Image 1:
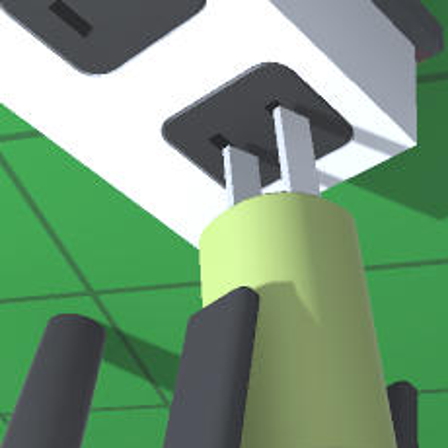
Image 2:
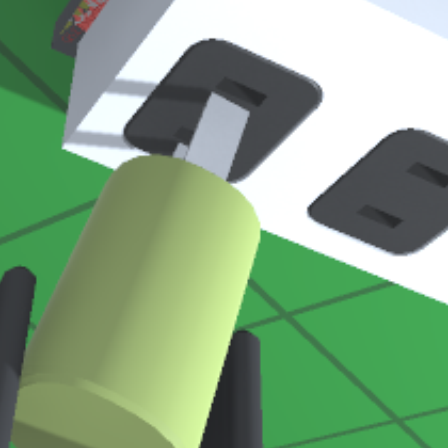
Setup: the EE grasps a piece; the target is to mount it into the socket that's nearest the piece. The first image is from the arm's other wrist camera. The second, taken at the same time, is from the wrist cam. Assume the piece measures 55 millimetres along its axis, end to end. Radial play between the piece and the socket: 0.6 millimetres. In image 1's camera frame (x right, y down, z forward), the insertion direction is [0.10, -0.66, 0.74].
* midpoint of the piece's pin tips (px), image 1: (264,132)
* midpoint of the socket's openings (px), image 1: (256,133)
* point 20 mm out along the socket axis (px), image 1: (240,228)
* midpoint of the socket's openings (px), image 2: (219,116)
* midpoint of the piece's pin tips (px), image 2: (212,129)
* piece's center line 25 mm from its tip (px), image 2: (165,250)
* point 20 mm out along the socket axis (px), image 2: (218,222)
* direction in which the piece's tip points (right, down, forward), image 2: [0.34, -0.57, 0.75]
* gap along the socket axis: 1.0 mm
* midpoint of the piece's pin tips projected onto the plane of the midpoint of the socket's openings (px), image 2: (212,124)
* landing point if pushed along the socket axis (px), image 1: (265,128)
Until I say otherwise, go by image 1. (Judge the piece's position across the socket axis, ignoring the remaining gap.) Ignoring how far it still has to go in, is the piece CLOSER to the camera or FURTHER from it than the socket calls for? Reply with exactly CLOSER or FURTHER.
CLOSER
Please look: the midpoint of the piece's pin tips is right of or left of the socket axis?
right
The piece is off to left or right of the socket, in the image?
Right
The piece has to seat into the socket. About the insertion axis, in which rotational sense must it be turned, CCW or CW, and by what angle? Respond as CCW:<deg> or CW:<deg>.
CW:7
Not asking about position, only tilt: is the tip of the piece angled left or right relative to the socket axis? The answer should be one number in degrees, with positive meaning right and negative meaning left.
-13
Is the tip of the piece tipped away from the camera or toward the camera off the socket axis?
toward
